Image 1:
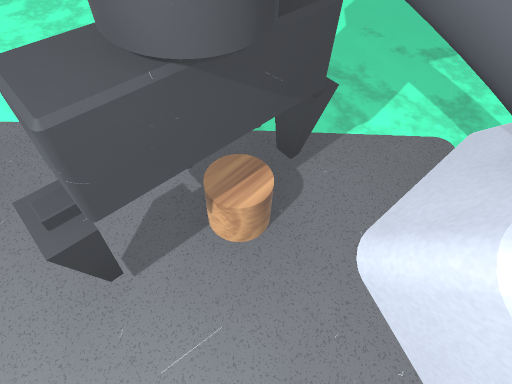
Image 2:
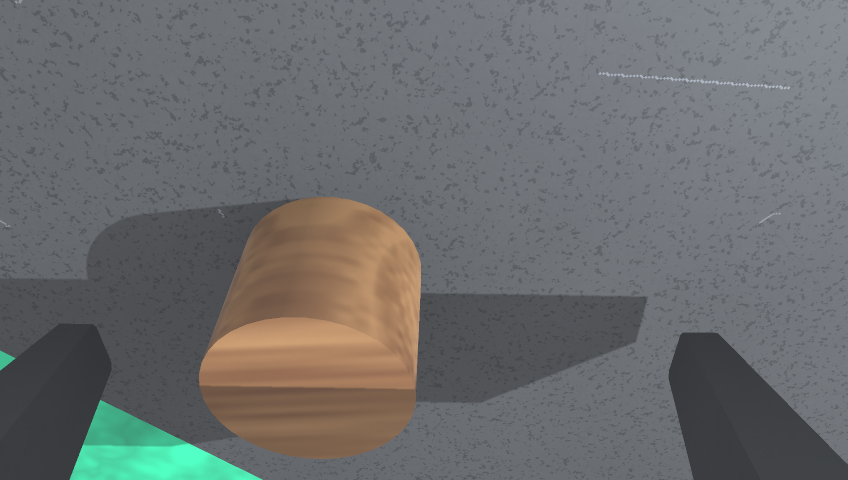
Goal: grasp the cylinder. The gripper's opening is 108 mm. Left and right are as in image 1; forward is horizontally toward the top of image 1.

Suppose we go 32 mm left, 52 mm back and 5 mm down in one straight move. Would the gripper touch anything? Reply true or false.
true
